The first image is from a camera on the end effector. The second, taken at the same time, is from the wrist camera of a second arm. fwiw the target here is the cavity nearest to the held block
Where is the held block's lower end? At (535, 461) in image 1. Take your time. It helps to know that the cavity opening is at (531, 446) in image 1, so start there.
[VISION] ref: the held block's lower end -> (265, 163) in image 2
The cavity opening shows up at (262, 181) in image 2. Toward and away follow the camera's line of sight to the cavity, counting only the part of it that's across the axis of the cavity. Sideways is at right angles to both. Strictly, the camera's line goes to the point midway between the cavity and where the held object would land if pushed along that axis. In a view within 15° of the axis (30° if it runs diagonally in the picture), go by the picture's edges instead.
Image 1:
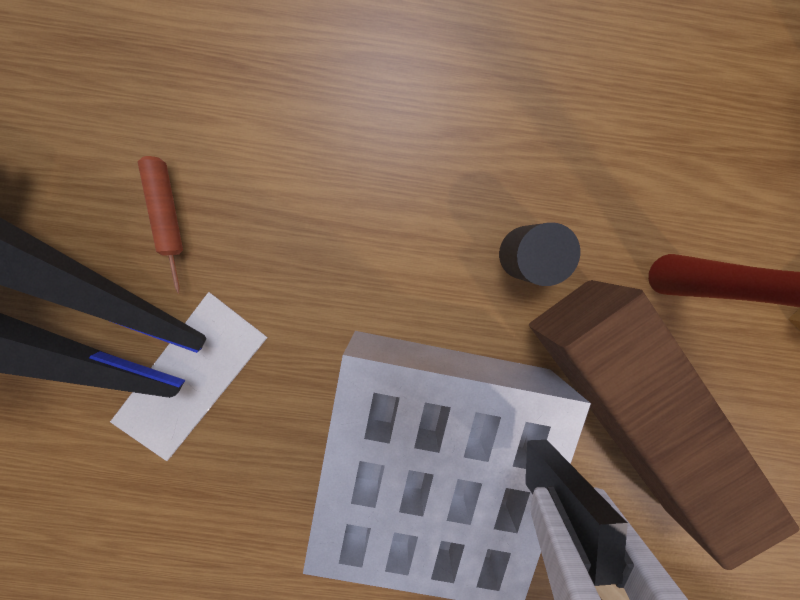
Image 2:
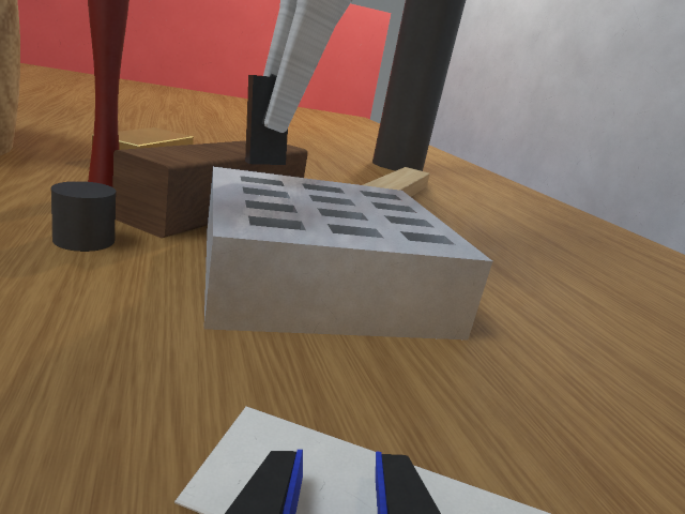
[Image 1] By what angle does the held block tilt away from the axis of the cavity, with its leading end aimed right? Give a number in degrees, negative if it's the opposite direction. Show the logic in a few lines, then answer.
Leading end at (535, 461)
30 mm back along its center line: (585, 523)
If it were straight, that would be at (577, 528)
The difference has a component of 9.8 px right
At about 3.33 px/mm, that's 9.8 / 3.33 = 2.9 mm
Its tail end leans asin(2.9 / 30) = 6° that way, so its leading end points left
Answer: -6
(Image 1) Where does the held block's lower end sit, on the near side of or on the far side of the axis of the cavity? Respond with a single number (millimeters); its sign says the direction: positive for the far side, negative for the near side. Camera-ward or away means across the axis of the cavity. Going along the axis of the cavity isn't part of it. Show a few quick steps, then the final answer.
Image 1: leading end at (535, 461), cavity at (531, 446)
Image 2: leading end at (265, 163), cavity at (262, 181)
Let g be the gap along the axis, d the offset away from image 1's camera, and s the offset to the right in image 1
s ≈ -1.7 mm
In image 1 it looks 5.2 mm out along the axis: 0.64 g + 0.77 d + 0.01 s = 5.2
In image 2 it looks 8.9 mm out along the axis: 0.97 g + 0.18 d + 0.15 s = 8.9
Solving: g = 9.7 mm, d = -1.3 mm
Answer: -1.3
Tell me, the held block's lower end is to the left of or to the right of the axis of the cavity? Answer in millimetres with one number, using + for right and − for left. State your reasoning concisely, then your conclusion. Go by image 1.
Leading end at (535, 461), cavity at (531, 446)
Gap along the axis ≈ 9.7 mm
Pushed straight in, it lands at (526, 446)
Its miss has a component of 4.1 px left
Scale that way ≈ 2.36 px/mm
Offset = 4.1 / 2.36 = 1.7 mm
Answer: -1.7
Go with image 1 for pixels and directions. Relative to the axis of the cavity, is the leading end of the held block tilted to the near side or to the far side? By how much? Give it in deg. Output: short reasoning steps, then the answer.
If it were straight, the held block would be seen about 42° from end-on
It's seen about 42° from end-on
Its tail end leans 42 - 42 = 0°
Answer: 0 degrees
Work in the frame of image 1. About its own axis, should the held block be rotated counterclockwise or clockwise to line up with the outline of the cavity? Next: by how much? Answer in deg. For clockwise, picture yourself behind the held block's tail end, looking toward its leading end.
Clockwise, 12 degrees
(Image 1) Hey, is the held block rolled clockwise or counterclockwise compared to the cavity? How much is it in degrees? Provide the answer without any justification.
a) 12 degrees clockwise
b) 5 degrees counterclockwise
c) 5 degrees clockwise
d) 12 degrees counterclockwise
d
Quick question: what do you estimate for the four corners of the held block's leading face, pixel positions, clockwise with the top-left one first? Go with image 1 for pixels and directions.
(527, 440), (546, 439), (544, 482), (525, 483)
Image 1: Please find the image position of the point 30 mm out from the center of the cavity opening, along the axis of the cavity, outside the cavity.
(567, 503)
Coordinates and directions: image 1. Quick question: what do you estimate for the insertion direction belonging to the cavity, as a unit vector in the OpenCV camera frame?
[0.00, -0.18, 0.98]
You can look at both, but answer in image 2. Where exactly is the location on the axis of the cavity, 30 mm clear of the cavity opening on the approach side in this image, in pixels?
(269, 120)
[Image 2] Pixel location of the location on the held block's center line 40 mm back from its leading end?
(269, 78)
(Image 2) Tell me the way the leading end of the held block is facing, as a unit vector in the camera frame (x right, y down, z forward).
[-0.09, 0.95, 0.31]
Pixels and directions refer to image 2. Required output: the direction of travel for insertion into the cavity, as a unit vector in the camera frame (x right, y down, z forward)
[-0.17, 0.92, 0.35]
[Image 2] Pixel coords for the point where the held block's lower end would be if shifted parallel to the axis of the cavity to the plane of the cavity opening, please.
(263, 182)
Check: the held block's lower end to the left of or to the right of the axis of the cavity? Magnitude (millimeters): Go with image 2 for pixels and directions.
Right, 0.5 mm
